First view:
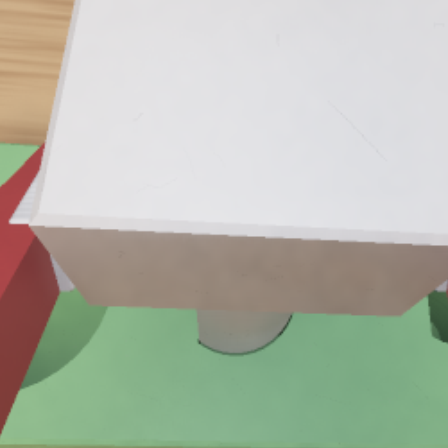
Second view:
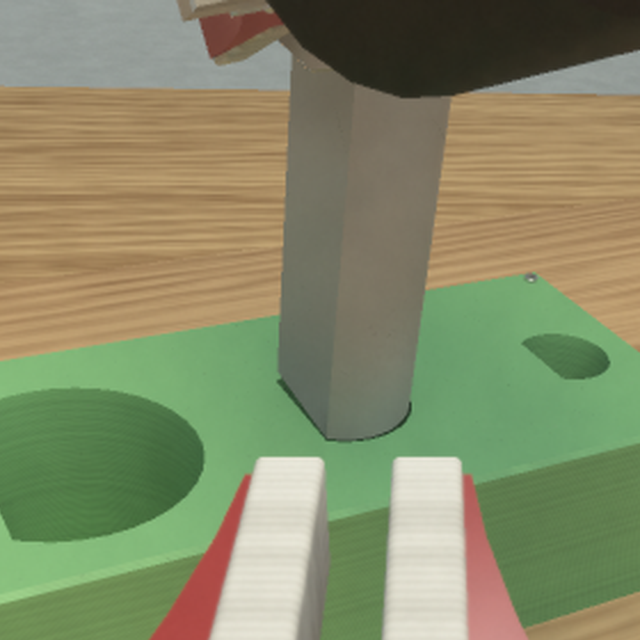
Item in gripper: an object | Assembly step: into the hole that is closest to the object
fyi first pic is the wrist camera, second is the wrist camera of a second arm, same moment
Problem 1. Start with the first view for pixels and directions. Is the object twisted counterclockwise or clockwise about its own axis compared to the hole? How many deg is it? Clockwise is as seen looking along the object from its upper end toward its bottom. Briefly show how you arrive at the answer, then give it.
Across its bottom, its midline runs from [190, 290] to [282, 294]
Matched to the hole, that would run from [190, 290] to [282, 294]
So it's rolled about 0°
So: 0°
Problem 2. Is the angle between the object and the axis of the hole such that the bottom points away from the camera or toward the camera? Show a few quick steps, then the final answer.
Bottom at [236, 292]
50 mm back along its center line: [244, 241]
If it were straight, that would be at [247, 222]
The difference has a component of 18.1 px toward the camera
At about 4.02 px/mm, that's 18.1 / 4.02 = 4.5 mm
Its upper end leans asin(4.5 / 50) = 5° that way, so its bottom points away from the camera
So: away
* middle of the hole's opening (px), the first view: [236, 295]
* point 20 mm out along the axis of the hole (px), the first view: [240, 271]
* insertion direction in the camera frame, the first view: [-0.14, 0.52, 0.84]
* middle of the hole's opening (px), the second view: [339, 402]
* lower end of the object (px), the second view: [338, 395]
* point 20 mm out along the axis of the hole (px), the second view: [342, 328]
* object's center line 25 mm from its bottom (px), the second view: [346, 306]
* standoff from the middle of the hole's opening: 1.7 mm
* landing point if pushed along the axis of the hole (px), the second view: [338, 401]
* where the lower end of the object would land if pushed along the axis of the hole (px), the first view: [236, 294]
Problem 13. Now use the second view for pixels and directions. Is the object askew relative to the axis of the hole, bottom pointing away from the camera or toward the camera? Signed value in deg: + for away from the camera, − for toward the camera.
5
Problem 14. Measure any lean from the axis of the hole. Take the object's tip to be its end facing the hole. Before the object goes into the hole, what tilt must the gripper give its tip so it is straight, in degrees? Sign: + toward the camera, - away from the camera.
+5°
